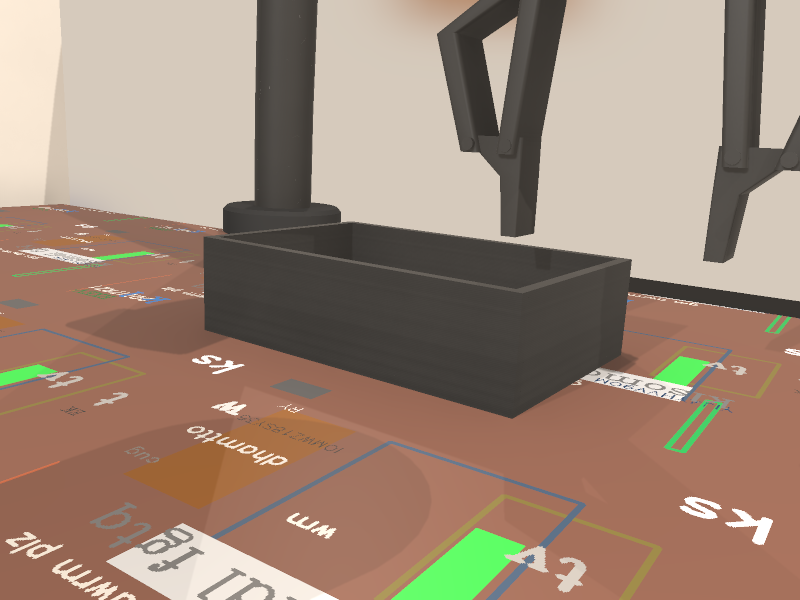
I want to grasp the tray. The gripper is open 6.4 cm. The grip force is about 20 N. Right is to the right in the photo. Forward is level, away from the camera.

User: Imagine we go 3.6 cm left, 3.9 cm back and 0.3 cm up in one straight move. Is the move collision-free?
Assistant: Yes
